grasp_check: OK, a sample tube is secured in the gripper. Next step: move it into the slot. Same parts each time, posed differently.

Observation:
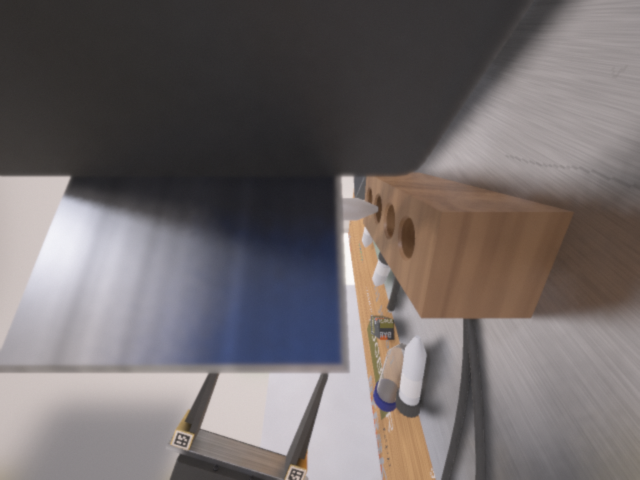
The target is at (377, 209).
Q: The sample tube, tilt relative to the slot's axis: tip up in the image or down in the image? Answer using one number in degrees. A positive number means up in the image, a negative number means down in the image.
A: 0
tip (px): (377, 209)
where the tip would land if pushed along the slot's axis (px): (377, 209)
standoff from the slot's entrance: 0.2 mm

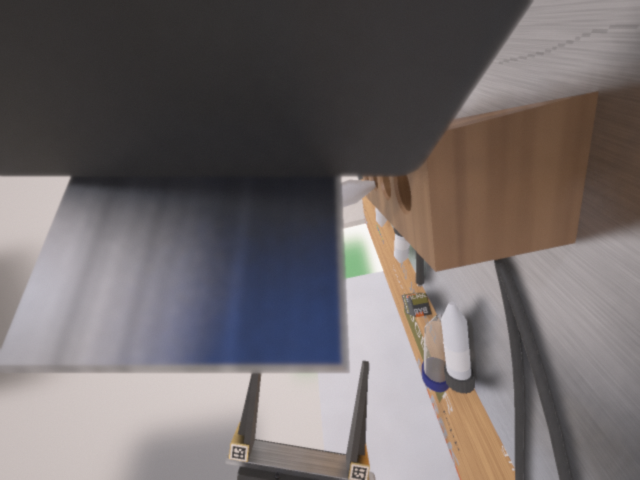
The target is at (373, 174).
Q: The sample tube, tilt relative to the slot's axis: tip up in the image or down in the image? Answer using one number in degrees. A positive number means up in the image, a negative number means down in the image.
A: 5
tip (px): (374, 184)
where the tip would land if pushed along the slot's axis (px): (375, 183)
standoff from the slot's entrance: 0.5 mm

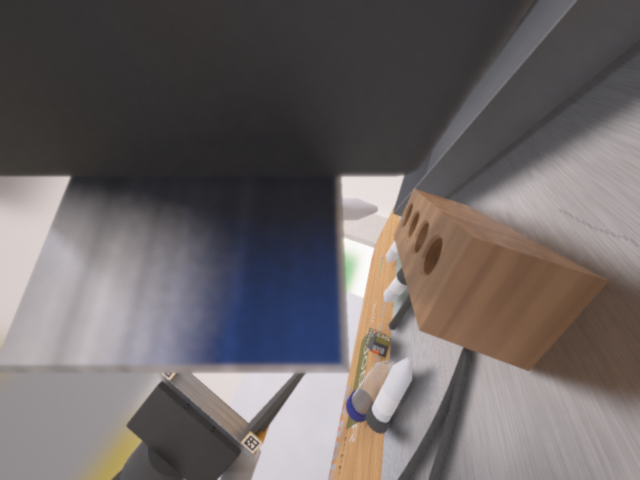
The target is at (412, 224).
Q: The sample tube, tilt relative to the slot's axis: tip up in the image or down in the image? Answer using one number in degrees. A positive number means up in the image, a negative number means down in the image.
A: 18
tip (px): (377, 209)
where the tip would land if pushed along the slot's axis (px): (415, 221)
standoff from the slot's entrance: 22.7 mm

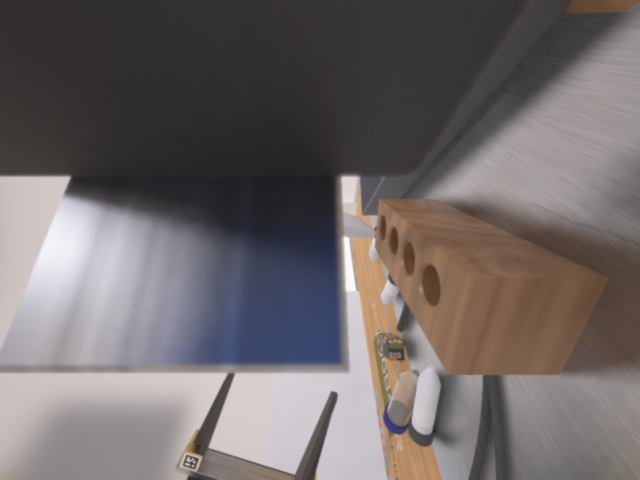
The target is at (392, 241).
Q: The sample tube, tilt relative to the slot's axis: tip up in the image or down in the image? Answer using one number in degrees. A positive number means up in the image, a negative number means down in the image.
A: -18
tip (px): (375, 234)
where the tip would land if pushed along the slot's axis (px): (395, 234)
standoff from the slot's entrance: 11.3 mm

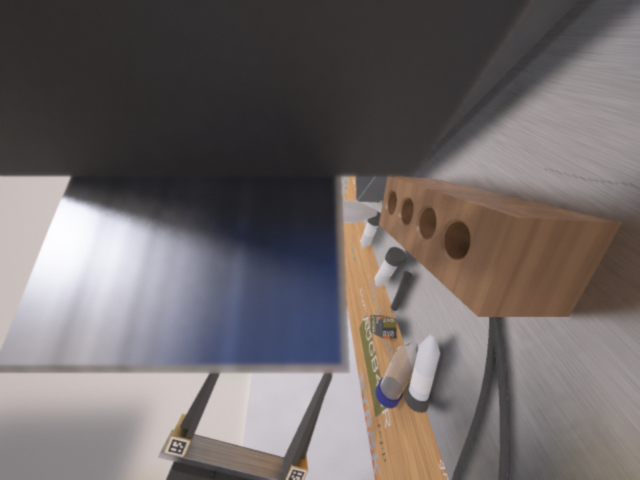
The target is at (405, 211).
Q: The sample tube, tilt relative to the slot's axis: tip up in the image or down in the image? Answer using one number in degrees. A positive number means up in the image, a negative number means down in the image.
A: 0
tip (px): (376, 213)
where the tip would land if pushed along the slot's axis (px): (405, 214)
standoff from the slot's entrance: 18.2 mm

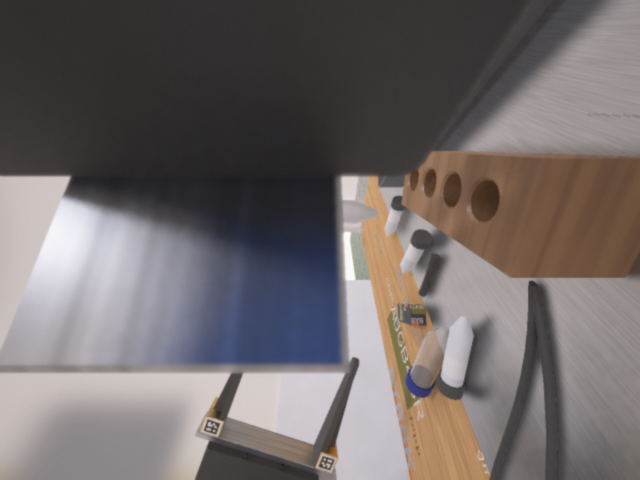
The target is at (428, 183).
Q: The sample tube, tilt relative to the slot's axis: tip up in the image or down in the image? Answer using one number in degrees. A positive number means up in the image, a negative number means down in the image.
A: -3
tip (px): (377, 213)
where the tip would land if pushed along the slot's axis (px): (427, 213)
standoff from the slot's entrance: 28.4 mm

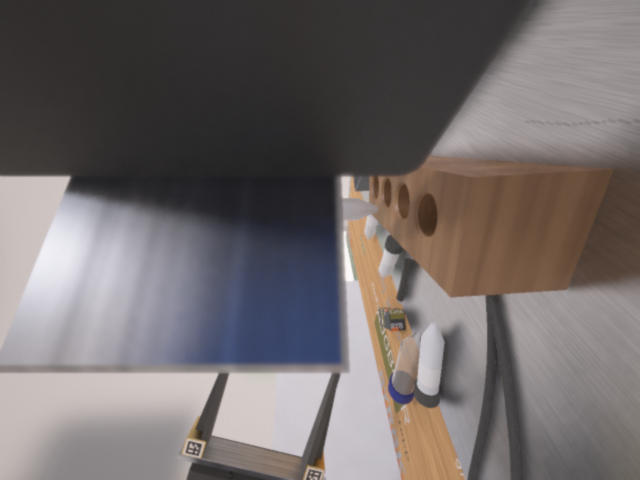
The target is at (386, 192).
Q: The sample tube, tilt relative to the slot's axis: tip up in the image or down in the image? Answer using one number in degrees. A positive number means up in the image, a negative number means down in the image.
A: -3
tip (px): (377, 209)
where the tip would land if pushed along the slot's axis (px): (383, 208)
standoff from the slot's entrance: 3.9 mm

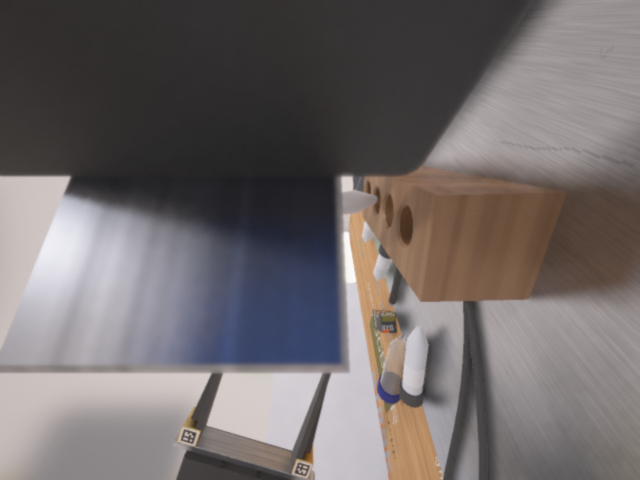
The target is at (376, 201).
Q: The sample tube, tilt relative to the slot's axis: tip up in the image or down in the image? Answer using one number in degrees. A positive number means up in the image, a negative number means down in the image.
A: 6
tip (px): (376, 198)
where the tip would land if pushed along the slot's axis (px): (377, 198)
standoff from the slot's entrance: 0.3 mm
